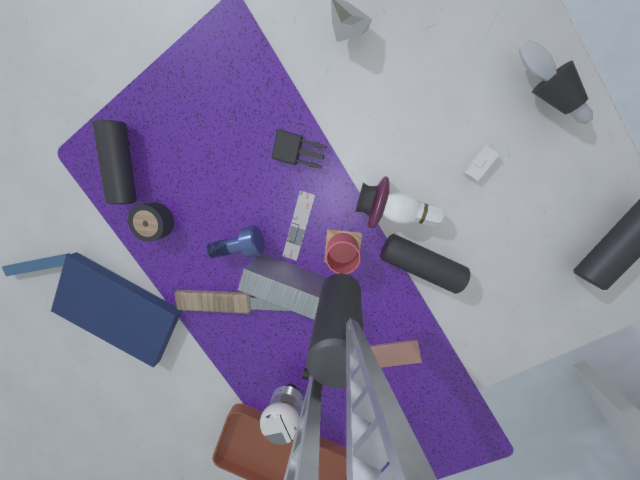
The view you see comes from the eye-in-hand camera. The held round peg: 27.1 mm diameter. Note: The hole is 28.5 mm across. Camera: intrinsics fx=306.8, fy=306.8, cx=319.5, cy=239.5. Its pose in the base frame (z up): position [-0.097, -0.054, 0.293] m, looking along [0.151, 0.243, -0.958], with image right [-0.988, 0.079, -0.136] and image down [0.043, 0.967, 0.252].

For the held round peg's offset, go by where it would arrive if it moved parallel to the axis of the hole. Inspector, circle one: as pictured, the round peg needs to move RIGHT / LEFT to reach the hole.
Right

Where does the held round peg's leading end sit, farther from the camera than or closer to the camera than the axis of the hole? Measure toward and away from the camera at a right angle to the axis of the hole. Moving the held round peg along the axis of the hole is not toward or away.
Farther

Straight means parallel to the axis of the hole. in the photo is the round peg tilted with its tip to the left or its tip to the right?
right

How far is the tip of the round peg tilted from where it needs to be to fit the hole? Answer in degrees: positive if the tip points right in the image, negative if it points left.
+2°

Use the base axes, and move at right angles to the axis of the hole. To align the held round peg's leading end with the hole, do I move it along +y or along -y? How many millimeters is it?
-y, 2 mm

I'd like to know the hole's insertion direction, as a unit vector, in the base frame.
[0.07, -0.01, -1.00]

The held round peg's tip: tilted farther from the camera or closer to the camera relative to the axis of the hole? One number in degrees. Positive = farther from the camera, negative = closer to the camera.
-2

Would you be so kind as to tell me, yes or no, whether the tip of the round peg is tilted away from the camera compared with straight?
No

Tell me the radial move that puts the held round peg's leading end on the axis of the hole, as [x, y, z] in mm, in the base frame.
[-1.8, -2.1, -0.1]

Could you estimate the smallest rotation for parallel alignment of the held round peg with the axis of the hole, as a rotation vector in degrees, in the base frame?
[2, -2, 0]
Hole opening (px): (343, 258)
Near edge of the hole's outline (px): (342, 242)
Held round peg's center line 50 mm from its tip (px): (337, 331)
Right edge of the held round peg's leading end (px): (357, 290)
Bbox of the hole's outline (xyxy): [327, 242, 359, 273]
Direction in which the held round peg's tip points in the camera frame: [0.10, -0.29, 0.95]
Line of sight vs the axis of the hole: 18°
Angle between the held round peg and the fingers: 4°

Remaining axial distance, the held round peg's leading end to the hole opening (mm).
Hard to tell at this size: roughly 59 to 88 mm. A closer look would settle it.
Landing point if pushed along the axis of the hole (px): (341, 260)
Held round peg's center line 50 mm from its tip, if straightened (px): (341, 329)
